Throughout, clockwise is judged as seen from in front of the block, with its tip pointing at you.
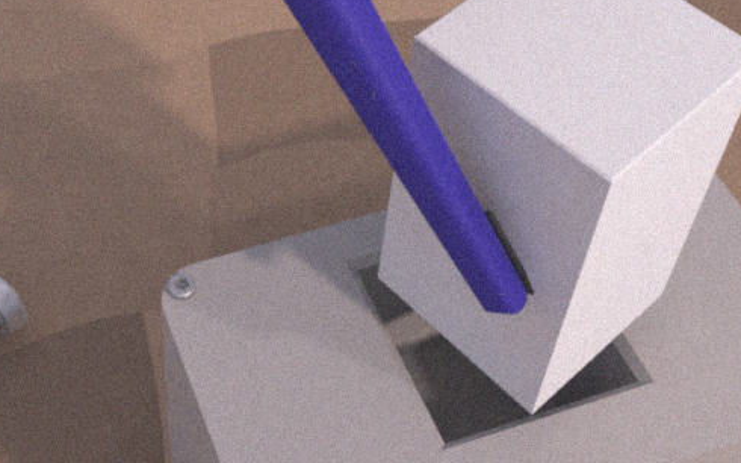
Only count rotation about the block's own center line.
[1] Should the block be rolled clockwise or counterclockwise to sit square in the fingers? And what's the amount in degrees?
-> clockwise, 16 deg
